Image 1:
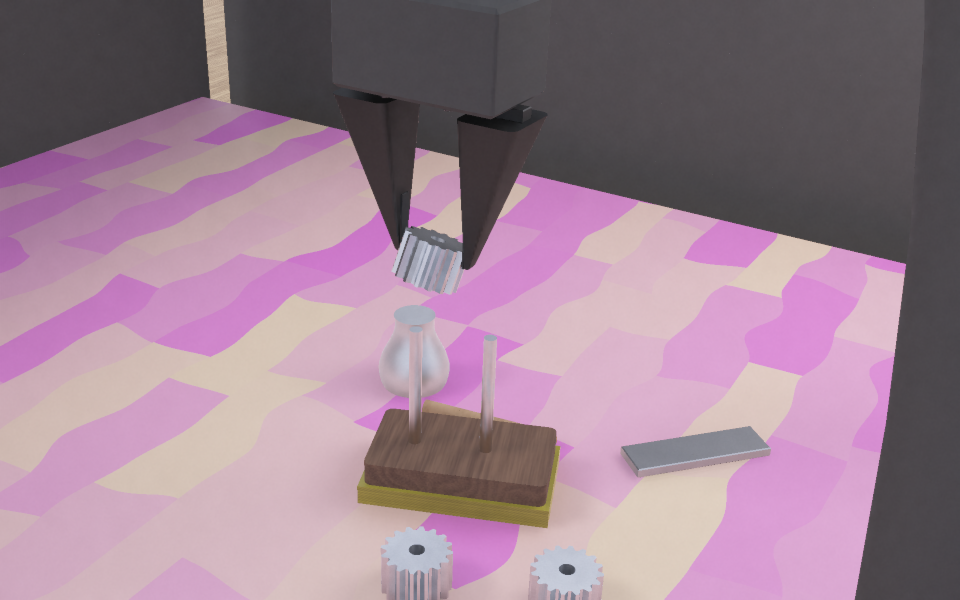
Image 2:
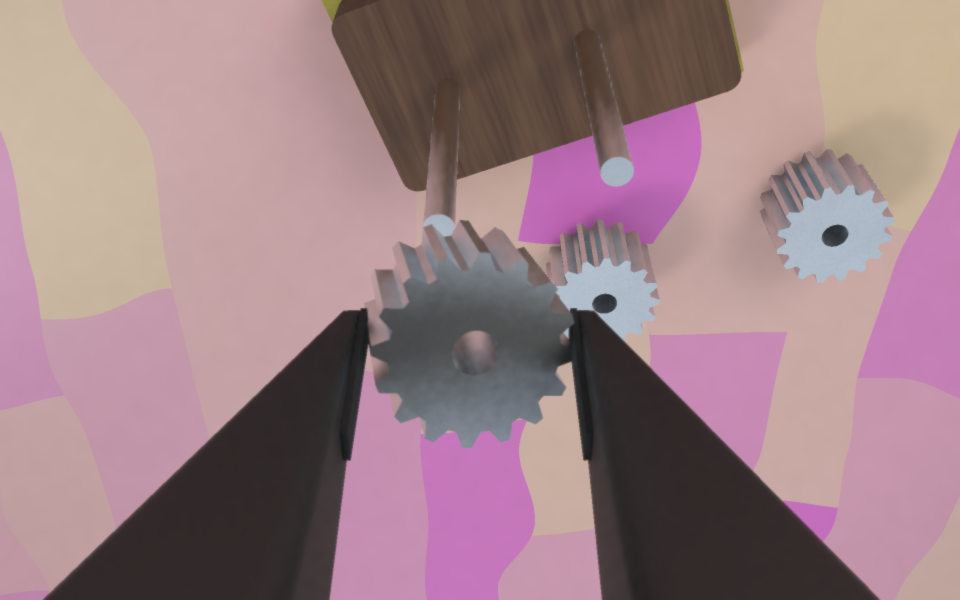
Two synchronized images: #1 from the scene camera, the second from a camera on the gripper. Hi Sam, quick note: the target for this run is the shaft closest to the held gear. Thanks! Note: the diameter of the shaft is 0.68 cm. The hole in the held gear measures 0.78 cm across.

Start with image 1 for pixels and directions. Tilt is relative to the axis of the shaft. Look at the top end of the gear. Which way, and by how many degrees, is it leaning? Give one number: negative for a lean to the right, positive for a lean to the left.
-17.6°
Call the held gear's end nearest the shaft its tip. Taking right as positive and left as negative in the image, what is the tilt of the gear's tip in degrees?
-17.6°
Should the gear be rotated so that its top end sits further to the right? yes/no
no
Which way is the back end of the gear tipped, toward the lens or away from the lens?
Away from the lens
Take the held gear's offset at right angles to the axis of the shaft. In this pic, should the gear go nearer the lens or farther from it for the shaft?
Farther
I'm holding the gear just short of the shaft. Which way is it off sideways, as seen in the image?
Right.
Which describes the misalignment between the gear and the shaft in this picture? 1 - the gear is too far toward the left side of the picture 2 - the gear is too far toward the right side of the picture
2
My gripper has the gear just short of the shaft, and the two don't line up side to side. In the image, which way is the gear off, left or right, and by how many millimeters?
Right, 4 mm
